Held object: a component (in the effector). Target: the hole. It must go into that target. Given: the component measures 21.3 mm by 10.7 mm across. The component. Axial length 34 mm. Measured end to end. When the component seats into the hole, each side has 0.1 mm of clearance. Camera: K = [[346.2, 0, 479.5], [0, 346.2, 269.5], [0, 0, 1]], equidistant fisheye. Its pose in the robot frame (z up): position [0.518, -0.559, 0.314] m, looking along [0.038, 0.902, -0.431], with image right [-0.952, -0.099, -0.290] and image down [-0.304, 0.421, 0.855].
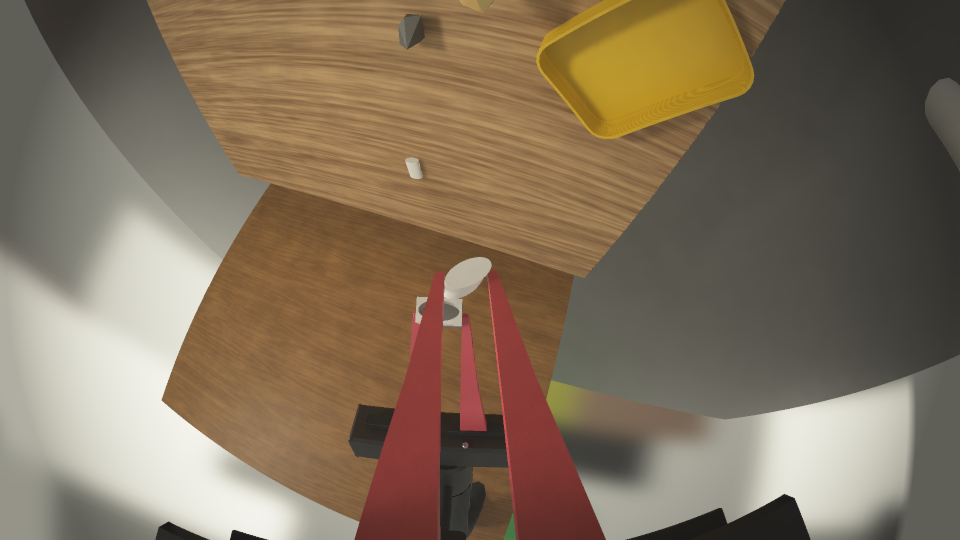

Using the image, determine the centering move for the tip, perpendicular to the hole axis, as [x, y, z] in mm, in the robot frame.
[7.7, 3.3, 14.8]
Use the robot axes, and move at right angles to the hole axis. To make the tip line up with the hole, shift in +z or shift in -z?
+z
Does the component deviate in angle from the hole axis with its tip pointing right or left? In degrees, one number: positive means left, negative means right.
+6
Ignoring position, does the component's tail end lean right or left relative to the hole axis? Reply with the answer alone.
Right
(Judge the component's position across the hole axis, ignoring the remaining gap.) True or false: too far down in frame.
False
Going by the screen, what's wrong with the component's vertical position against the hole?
It's high
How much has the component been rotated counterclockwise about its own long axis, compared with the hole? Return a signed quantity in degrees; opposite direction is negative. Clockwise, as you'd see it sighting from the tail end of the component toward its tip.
+30
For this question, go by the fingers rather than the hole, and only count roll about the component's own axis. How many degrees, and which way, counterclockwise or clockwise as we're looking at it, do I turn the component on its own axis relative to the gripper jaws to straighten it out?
25 degrees clockwise
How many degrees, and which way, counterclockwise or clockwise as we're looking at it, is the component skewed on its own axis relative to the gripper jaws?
25 degrees counterclockwise
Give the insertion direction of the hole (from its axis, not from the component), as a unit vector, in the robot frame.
[0.00, 0.98, -0.22]
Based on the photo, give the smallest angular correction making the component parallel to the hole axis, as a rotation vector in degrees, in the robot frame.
[-1, 1, 6]
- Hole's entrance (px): (438, 310)
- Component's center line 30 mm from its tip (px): (467, 274)
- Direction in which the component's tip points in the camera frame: [-0.14, 0.21, 0.97]
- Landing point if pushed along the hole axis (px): (461, 287)
